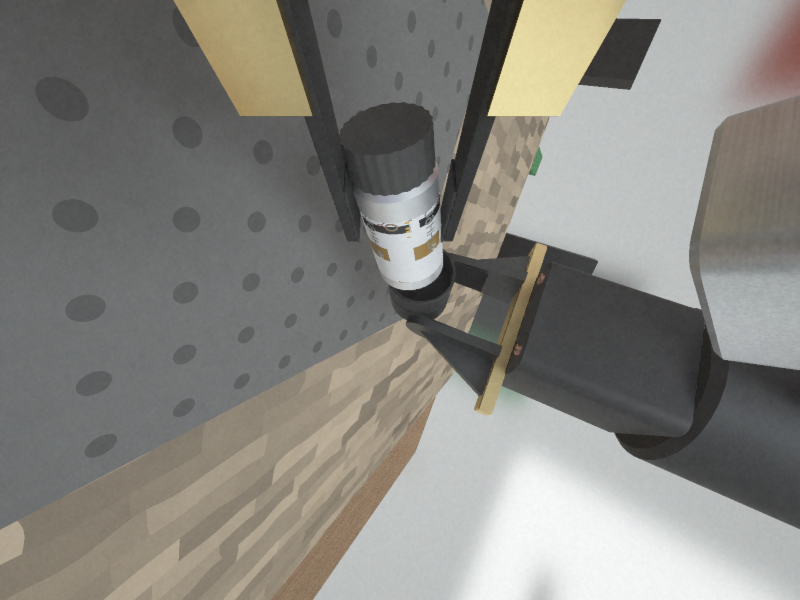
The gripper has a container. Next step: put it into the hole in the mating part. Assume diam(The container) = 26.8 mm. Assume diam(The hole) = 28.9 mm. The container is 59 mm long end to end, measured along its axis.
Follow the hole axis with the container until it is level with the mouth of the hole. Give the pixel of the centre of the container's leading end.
(411, 274)
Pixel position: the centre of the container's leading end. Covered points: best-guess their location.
(411, 266)
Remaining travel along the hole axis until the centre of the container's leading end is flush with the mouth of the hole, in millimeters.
7.9 mm
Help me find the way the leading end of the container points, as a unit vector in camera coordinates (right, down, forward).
[0.15, 0.54, 0.83]
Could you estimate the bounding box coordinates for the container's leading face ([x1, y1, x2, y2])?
[385, 246, 438, 288]
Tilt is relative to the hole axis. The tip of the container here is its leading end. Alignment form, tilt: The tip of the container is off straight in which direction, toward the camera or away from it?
The tip is off straight by 12° toward the camera.
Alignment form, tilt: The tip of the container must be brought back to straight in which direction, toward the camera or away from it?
The tip must be brought back 12° away from the camera.
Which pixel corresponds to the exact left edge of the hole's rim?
(389, 269)
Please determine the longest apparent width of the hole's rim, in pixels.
64 px
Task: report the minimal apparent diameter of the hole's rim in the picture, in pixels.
58 px
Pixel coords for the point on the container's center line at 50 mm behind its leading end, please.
(390, 158)
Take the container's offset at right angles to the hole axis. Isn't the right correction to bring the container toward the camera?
No
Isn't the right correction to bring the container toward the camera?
No
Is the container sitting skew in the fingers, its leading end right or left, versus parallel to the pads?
right
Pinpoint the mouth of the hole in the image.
(421, 271)
